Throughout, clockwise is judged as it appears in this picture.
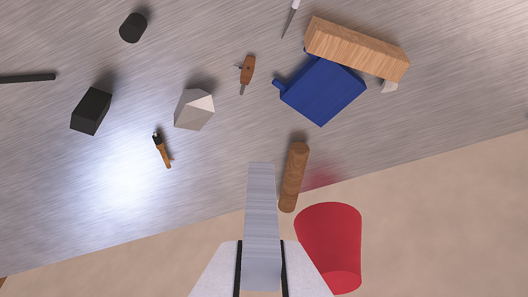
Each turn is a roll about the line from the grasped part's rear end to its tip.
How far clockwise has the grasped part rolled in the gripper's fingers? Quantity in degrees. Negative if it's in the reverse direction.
4
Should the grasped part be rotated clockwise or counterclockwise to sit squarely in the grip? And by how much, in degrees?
counterclockwise, 4 deg
